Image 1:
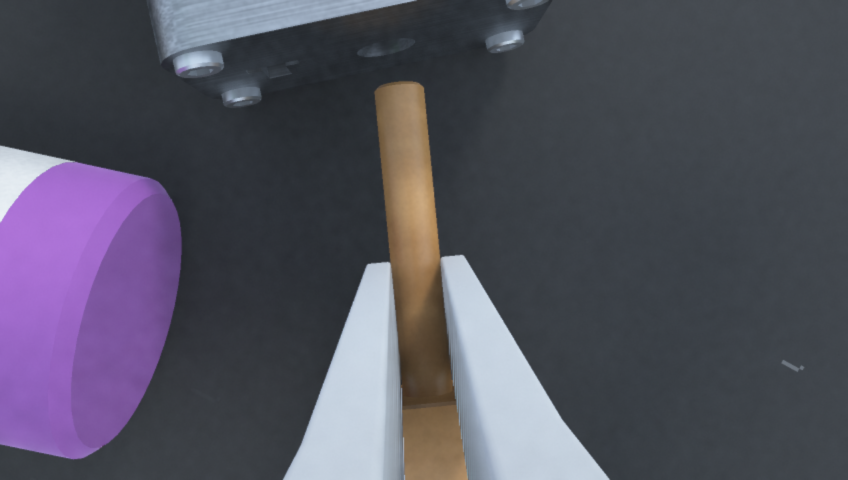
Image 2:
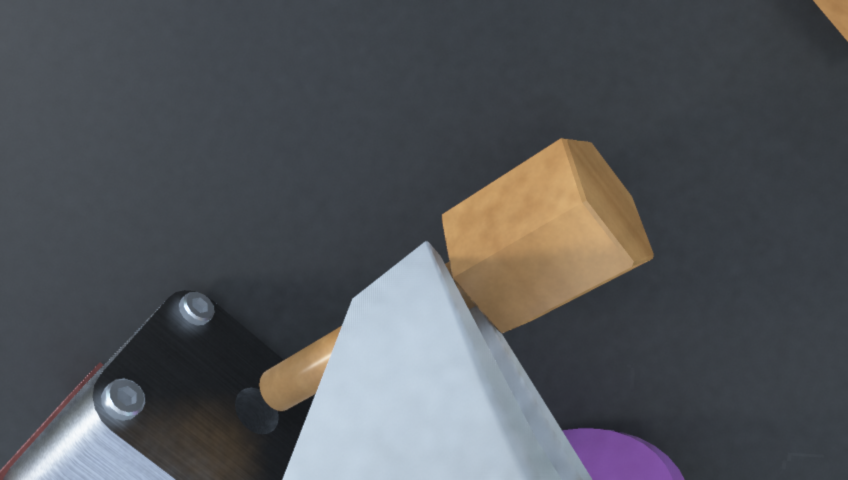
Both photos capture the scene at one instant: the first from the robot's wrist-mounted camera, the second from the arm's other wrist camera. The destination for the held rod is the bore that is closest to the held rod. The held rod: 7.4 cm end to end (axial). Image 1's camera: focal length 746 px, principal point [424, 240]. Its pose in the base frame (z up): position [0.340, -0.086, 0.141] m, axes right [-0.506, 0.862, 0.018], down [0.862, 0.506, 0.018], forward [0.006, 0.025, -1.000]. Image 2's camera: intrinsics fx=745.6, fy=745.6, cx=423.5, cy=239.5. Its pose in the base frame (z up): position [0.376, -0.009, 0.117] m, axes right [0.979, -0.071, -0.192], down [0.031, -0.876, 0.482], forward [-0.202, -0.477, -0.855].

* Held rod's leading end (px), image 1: [398, 86]
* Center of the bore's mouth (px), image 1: [386, 47]
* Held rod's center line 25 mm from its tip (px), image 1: [413, 236]
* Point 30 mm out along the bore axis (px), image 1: [424, 224]
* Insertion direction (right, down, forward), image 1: [-0.21, -0.98, -0.02]
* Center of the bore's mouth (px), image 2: [257, 410]
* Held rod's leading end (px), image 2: [275, 391]
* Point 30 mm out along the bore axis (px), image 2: [354, 331]
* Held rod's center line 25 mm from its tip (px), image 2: [368, 337]
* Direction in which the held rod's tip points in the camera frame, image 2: [-0.74, 0.47, 0.48]
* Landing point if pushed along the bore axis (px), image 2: [255, 407]
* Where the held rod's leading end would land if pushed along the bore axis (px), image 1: [390, 47]
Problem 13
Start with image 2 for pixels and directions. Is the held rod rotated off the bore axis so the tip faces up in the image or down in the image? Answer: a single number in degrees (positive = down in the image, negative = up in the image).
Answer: -7
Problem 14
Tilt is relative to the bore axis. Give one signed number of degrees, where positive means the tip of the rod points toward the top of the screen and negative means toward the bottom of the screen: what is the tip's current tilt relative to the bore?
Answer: 7
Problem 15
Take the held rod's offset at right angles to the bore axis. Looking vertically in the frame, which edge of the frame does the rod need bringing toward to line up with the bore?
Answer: The bottom edge
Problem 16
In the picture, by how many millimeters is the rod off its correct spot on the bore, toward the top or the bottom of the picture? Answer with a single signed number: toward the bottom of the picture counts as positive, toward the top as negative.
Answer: -1 mm
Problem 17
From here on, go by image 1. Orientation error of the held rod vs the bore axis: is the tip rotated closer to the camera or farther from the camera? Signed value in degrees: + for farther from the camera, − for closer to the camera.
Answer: +2
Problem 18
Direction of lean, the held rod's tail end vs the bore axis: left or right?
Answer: Left
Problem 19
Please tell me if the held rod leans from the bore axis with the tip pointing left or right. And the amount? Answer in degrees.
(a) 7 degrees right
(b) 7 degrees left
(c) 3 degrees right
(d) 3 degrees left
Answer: a
